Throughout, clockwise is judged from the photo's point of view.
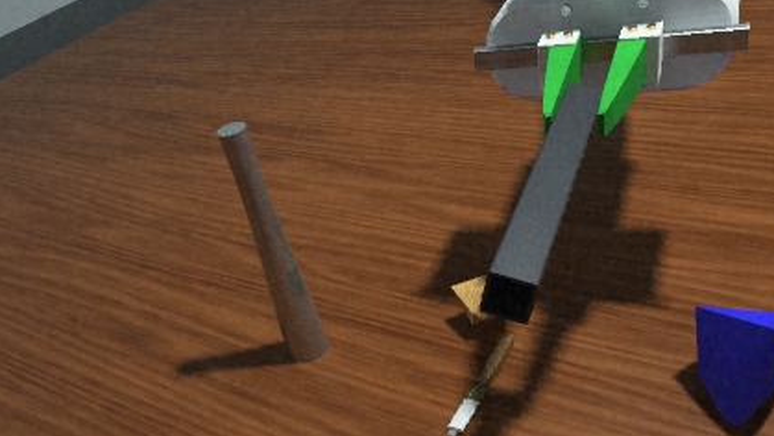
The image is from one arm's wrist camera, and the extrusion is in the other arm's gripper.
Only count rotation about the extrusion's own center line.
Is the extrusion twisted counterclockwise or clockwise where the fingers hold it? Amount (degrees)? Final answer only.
Clockwise, 17 deg
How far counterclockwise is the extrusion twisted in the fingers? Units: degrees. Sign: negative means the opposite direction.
-17
